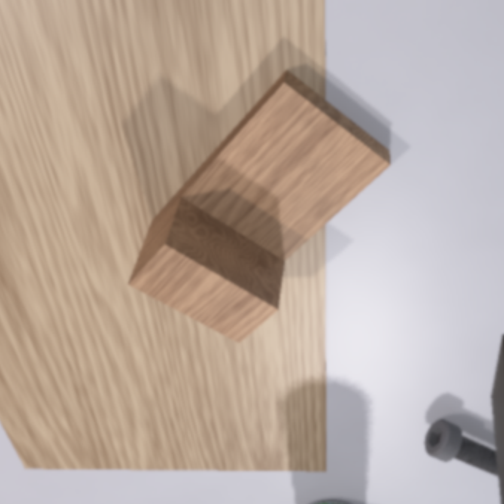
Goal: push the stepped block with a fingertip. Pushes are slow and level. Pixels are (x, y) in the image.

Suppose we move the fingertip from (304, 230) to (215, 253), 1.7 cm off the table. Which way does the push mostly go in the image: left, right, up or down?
left

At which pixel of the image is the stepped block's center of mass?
(240, 229)

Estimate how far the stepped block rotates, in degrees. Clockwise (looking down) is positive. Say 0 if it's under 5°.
29
